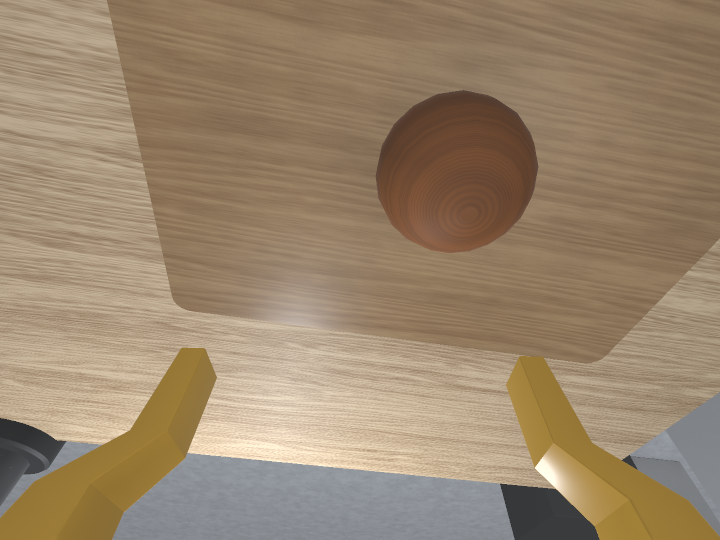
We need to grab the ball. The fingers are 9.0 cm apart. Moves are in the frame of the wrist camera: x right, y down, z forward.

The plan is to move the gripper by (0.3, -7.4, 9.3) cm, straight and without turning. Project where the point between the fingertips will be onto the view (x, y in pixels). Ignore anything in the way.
(365, 190)

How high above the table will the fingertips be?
-0.4 cm

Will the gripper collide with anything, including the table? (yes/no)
yes
